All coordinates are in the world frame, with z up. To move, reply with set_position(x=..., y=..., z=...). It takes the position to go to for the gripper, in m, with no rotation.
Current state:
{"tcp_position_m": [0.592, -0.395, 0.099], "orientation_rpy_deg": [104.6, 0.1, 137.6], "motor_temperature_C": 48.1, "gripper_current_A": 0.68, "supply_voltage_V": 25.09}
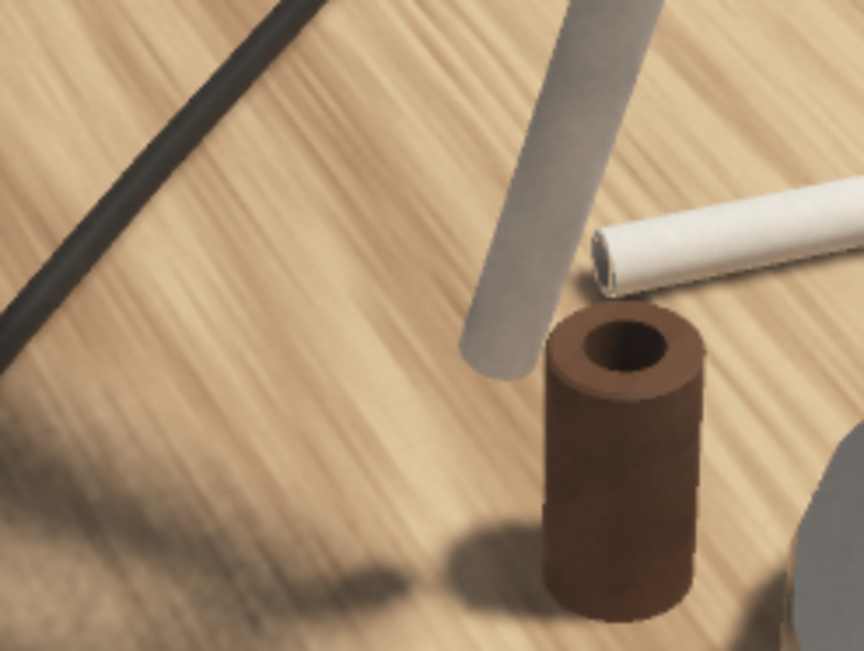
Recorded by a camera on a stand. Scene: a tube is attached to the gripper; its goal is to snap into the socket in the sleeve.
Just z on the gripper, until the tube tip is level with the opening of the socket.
set_position(x=0.592, y=-0.395, z=0.098)
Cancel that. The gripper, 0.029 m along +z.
set_position(x=0.592, y=-0.395, z=0.128)
